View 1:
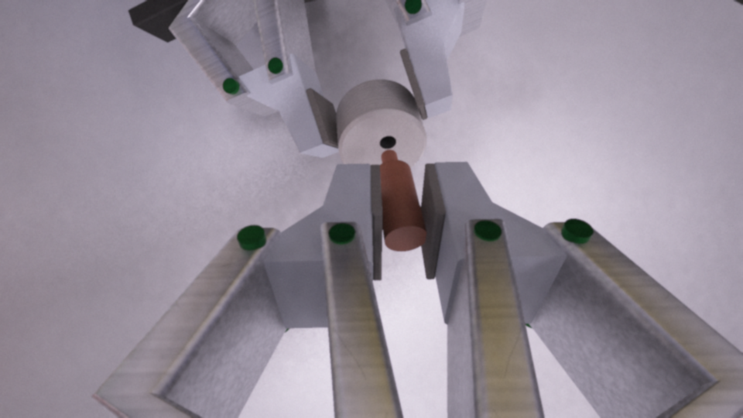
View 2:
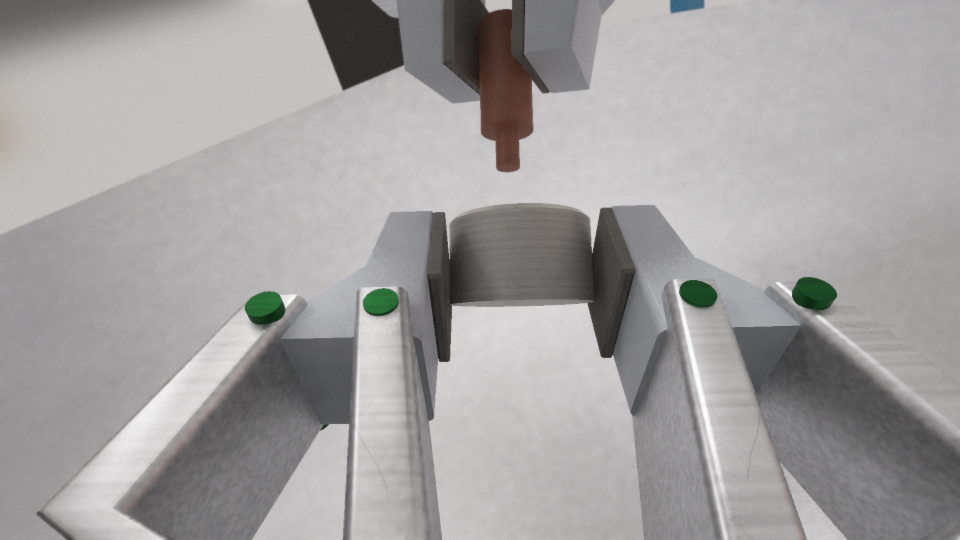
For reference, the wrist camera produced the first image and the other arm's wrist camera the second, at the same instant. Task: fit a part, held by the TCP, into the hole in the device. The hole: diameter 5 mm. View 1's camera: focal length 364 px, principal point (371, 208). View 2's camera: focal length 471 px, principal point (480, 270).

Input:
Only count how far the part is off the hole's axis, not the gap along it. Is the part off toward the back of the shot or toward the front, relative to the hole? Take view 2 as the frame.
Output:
Toward the front
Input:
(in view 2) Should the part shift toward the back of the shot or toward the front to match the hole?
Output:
Toward the back
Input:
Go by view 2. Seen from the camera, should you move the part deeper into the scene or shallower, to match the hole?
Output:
Deeper
